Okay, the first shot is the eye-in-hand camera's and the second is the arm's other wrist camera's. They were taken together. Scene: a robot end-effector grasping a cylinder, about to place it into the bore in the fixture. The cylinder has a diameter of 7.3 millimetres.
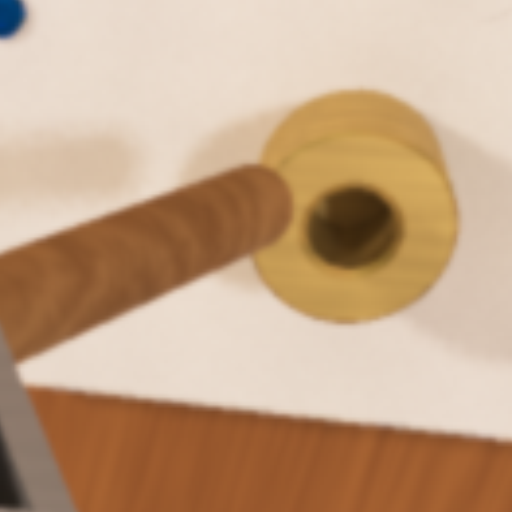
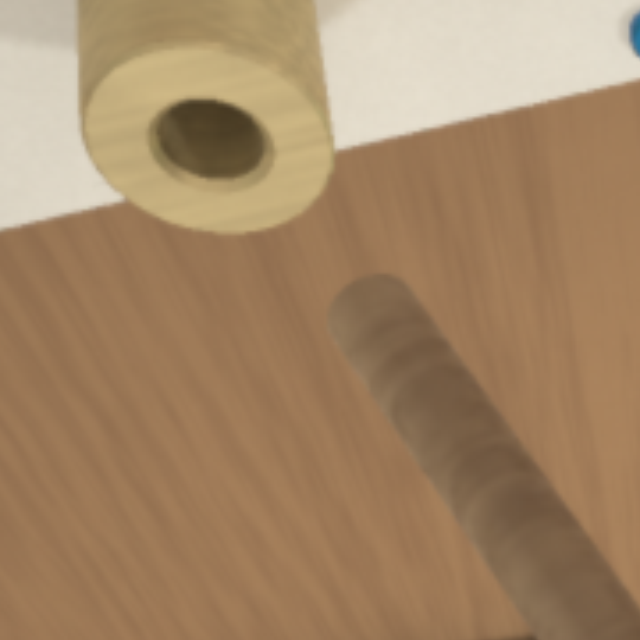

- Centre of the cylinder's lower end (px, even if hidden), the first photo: (255, 205)
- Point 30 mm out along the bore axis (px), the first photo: (357, 334)
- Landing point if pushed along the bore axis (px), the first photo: (261, 166)
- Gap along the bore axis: 15 mm
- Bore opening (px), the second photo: (212, 146)
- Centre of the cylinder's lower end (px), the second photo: (366, 304)
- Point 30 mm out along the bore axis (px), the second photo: (237, 442)
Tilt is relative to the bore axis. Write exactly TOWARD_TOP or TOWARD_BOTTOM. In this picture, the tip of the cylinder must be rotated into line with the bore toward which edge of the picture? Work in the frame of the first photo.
TOWARD_TOP
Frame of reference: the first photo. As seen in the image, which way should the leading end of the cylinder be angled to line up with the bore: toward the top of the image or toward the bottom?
top
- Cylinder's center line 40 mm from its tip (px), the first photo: (24, 301)
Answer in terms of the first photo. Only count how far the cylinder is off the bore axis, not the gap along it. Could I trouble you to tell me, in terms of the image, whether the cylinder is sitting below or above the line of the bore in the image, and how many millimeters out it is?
Above, 5 mm
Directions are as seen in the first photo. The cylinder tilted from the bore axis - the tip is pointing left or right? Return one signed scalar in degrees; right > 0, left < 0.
20
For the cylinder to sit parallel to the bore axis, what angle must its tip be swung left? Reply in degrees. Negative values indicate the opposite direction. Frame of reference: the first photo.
20
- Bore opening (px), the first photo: (351, 231)
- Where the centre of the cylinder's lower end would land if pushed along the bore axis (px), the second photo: (347, 174)
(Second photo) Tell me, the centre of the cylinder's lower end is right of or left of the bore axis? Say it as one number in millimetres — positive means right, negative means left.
10
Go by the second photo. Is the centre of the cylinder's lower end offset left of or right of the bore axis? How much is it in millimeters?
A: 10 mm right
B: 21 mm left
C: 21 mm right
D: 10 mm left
A
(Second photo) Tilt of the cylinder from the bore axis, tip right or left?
Left
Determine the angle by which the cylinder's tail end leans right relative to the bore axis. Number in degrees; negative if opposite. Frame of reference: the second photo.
20
